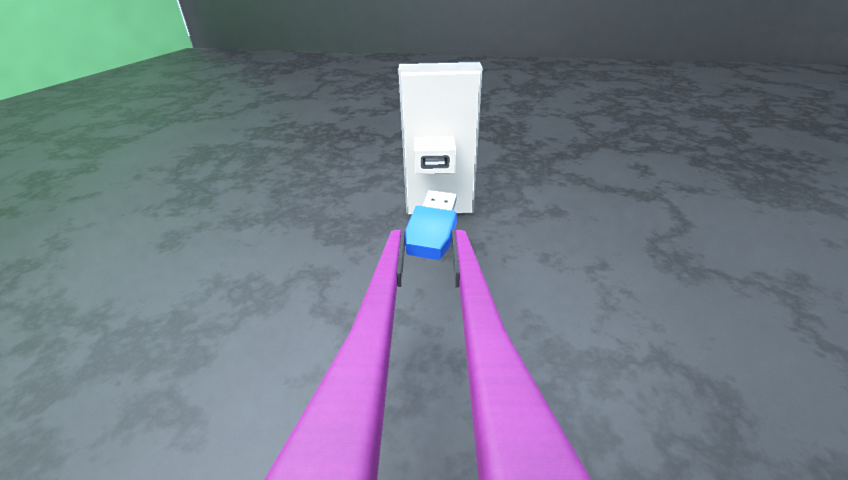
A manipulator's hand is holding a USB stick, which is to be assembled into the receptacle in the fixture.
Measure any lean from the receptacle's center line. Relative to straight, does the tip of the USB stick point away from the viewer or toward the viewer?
toward
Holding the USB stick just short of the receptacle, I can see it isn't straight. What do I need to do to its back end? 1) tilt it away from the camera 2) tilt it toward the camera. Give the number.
2
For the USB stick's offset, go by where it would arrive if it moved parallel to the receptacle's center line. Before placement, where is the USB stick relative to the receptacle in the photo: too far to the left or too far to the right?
It's too far to the right.
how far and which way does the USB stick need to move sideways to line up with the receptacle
2.0 mm left
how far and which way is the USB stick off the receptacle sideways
2.0 mm right
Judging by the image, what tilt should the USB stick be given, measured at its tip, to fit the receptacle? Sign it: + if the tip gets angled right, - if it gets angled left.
-15.7°
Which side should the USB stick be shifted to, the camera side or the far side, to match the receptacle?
The far side, 1.5 mm.
